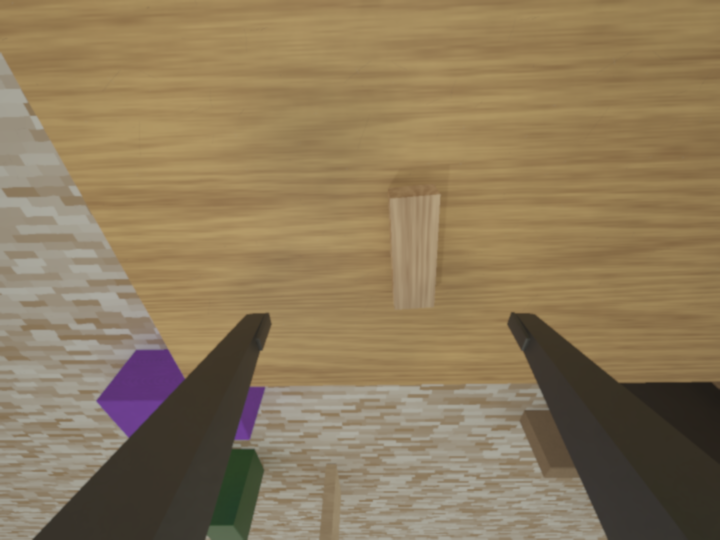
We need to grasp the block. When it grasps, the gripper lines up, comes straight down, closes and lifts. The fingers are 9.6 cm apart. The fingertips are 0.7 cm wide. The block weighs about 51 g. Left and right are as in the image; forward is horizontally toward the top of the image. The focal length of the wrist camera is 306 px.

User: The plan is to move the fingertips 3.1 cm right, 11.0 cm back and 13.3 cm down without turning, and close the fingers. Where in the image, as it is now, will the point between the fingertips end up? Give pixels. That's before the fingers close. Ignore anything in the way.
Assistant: (405, 306)

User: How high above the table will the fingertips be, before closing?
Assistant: 0.8 cm

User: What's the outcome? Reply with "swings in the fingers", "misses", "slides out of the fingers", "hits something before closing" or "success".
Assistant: misses
